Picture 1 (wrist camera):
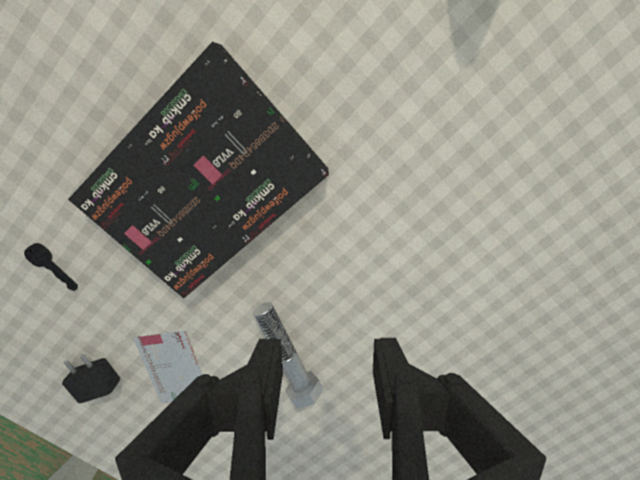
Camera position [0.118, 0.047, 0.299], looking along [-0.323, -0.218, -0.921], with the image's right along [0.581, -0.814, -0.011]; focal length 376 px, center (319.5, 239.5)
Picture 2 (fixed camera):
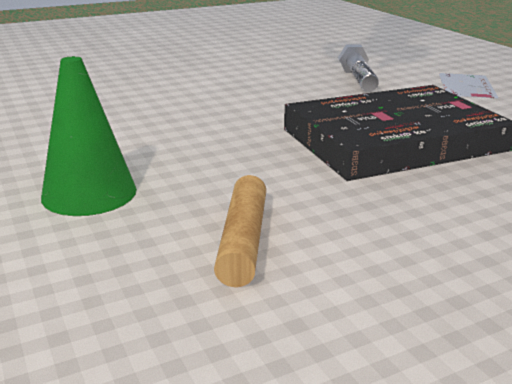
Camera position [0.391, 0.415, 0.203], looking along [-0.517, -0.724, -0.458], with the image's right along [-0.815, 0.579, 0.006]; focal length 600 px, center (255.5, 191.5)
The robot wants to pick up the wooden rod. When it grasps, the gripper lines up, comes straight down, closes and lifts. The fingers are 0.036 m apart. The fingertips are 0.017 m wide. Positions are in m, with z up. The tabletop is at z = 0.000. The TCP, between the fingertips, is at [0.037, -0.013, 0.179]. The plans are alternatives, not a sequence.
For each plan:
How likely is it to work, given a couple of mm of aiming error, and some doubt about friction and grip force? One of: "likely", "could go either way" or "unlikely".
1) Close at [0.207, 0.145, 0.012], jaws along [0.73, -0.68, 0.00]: likely
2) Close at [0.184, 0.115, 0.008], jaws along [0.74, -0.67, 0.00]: likely
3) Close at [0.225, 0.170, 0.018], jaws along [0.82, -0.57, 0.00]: could go either way
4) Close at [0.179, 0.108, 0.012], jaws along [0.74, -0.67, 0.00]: likely
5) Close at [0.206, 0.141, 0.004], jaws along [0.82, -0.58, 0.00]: likely
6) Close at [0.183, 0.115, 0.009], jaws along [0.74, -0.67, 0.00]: likely
